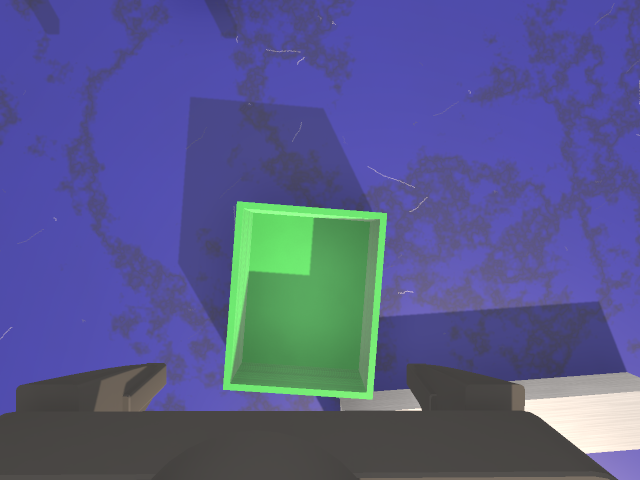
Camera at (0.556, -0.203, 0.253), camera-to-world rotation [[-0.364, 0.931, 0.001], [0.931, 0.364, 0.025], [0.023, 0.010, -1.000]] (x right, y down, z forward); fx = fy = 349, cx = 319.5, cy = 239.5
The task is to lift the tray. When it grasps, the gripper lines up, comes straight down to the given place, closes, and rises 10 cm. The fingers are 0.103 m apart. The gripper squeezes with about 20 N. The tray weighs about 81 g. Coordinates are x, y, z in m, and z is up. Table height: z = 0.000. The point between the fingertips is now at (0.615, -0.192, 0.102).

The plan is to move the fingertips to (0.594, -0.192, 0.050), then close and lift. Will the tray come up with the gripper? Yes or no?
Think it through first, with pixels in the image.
Open fingertips: (217, 304) and (394, 304)
Their height above the table: 0.050 m
Way in: clear.
Between the pads: nothing. They close 0.010 m short of it.
Answer: No

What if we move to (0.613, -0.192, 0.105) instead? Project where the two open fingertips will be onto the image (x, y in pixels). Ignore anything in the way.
(165, 373) and (409, 373)

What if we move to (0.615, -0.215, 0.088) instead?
(132, 344) and (352, 344)

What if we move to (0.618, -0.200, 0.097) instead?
(152, 368) and (383, 368)

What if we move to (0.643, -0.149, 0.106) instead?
(233, 476) and (475, 474)

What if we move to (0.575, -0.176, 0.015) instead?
(263, 276) and (413, 277)

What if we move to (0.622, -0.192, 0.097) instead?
(165, 384) and (397, 384)

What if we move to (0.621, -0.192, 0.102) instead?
(162, 386) and (401, 385)

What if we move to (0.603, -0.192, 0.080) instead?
(194, 334) and (402, 334)
